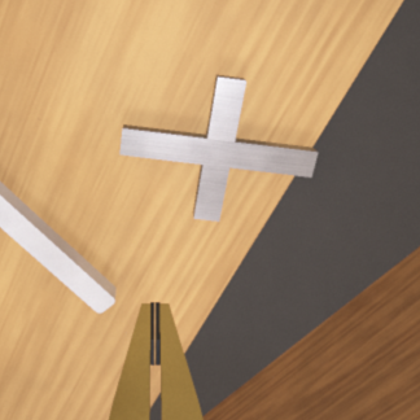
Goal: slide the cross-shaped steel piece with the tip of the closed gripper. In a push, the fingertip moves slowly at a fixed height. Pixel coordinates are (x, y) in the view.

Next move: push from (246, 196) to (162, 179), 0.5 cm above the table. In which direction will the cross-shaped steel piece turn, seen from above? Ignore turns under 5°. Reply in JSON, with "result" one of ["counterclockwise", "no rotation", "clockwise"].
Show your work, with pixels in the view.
In the view, it goes mostly left.
The center of mass is at (217, 151).
The push's line passes below the center of mass.
Pushing left, below the center of mass, turns it clockwise.
Answer: {"result": "clockwise"}
